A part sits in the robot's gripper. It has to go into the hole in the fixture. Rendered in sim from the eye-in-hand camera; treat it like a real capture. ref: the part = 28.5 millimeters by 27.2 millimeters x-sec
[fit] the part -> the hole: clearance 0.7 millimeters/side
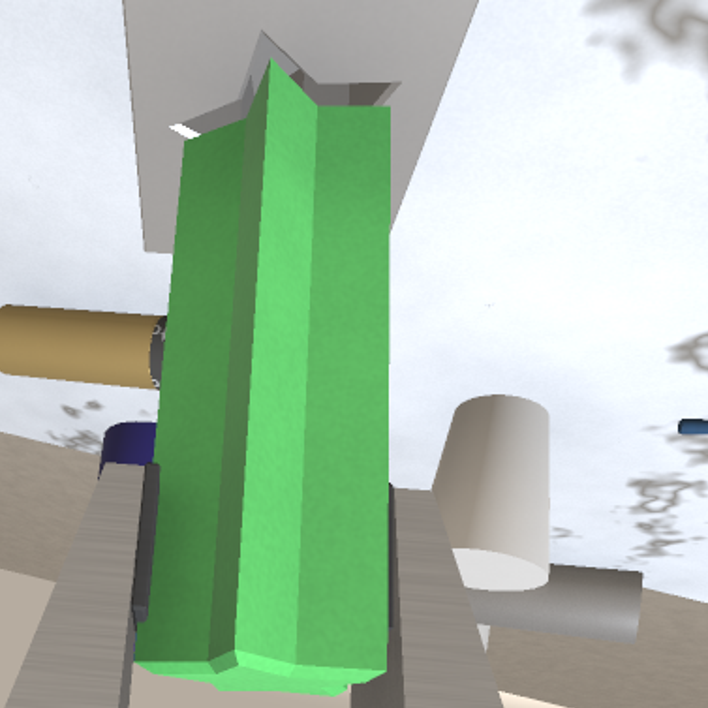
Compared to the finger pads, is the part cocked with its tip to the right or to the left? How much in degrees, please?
0°
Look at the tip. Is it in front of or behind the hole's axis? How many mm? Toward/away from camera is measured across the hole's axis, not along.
4.4 mm in front
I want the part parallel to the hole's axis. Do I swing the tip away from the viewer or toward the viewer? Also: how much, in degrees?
1° toward
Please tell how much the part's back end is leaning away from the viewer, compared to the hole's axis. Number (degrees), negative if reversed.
-1
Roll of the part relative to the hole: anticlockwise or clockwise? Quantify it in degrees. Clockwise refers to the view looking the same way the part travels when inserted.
2° clockwise
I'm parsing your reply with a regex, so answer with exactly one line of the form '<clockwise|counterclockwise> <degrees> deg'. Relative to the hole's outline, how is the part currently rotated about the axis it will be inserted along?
clockwise 2 deg
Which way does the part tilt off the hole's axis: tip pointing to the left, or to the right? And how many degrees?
0°
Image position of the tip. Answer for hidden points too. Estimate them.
(289, 143)
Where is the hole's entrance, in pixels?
(287, 135)
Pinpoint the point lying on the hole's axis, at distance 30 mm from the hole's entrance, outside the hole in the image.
(276, 311)
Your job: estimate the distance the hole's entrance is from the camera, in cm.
13.4 cm
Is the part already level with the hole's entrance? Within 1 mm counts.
No
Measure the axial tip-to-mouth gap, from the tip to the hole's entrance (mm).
5.6
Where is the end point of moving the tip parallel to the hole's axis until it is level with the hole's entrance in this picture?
(290, 111)
